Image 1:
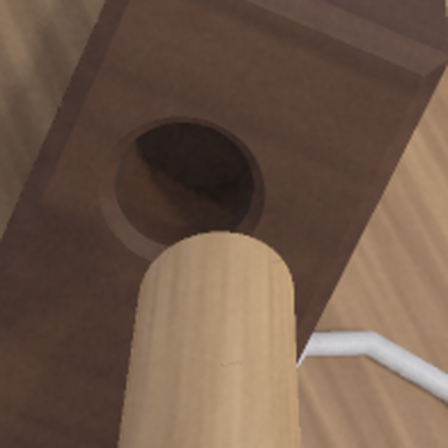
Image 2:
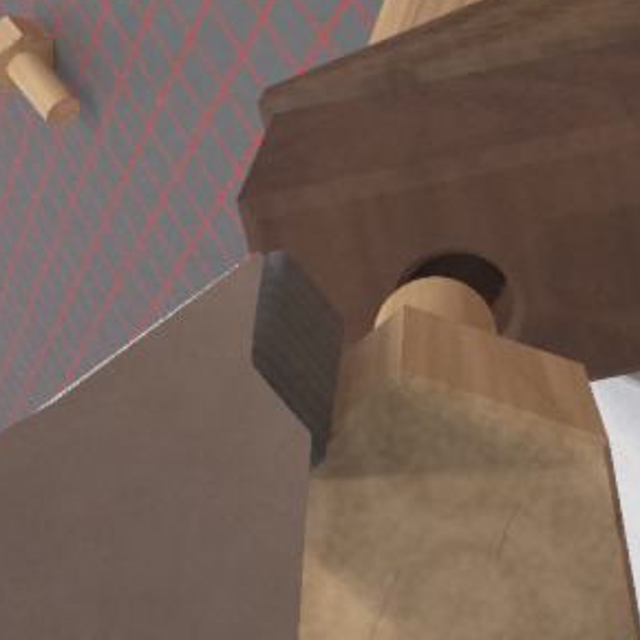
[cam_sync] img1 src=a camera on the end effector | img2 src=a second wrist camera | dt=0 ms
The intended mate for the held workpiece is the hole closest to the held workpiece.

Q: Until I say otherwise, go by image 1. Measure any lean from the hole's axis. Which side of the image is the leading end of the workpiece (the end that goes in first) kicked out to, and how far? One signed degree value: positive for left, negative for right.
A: 7.0°
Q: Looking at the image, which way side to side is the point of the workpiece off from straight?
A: Left
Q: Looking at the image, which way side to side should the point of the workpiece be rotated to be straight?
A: Right
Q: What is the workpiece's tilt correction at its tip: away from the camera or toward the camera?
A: The tip needs 2.9° away from the camera.
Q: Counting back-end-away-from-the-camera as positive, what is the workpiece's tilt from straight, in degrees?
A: 2.9 degrees
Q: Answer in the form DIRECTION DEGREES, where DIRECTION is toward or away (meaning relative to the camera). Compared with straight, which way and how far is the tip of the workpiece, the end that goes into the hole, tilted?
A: toward 2.9
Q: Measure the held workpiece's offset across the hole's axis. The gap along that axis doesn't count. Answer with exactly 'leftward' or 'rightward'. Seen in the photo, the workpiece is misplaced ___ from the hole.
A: rightward
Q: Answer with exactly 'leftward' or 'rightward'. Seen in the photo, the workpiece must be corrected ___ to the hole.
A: leftward
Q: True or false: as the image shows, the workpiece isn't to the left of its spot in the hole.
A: True
